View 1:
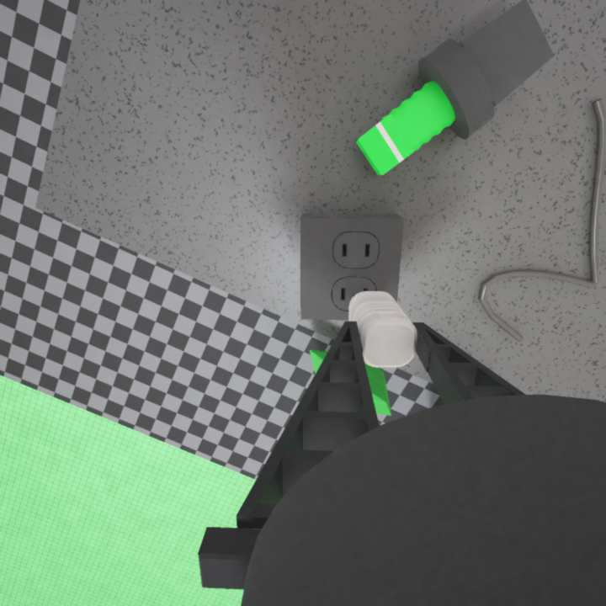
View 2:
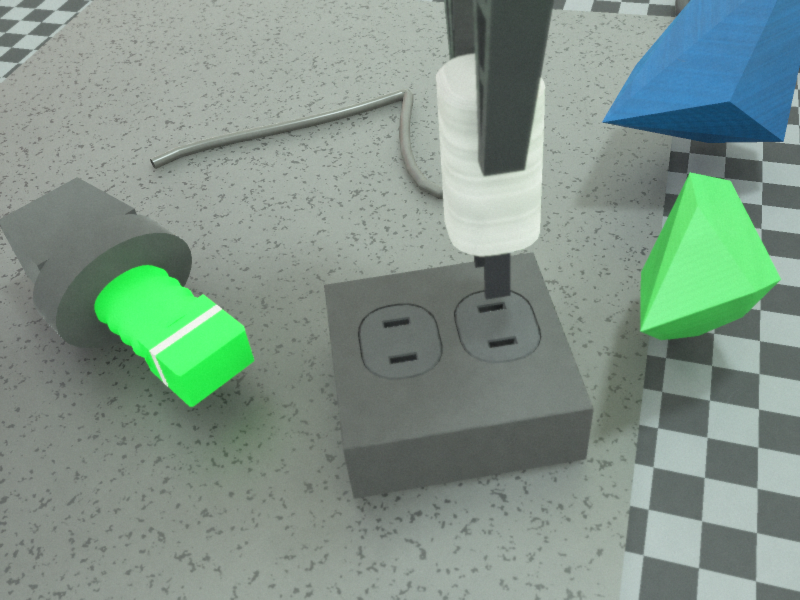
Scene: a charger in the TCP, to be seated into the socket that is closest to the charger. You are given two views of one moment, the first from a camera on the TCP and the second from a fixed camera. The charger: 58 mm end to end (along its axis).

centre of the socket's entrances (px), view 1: (354, 294)
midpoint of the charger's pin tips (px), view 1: (365, 300)
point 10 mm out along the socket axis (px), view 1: (355, 299)
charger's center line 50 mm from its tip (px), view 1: (385, 337)
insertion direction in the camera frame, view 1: [0.04, -0.31, 0.95]
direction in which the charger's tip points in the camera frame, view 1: [-0.02, -0.31, 0.95]
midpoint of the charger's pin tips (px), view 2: (491, 280)
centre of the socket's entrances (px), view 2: (496, 324)
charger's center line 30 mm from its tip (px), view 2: (490, 184)
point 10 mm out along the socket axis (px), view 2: (497, 297)
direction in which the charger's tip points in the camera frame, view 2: [0.08, 0.74, 0.67]
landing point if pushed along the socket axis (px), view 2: (491, 309)
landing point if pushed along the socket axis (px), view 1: (363, 294)
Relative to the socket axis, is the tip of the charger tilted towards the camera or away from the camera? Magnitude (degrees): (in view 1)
towards, 1°
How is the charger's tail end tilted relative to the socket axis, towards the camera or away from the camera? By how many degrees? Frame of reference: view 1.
away, 1°
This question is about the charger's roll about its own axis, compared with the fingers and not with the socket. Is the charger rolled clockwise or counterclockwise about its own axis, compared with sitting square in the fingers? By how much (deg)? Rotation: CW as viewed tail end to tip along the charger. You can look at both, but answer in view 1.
0°
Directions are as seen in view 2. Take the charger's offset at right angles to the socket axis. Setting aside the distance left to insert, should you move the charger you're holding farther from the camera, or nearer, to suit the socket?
Nearer
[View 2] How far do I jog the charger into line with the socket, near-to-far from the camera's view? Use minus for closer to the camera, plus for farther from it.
-5.4 mm
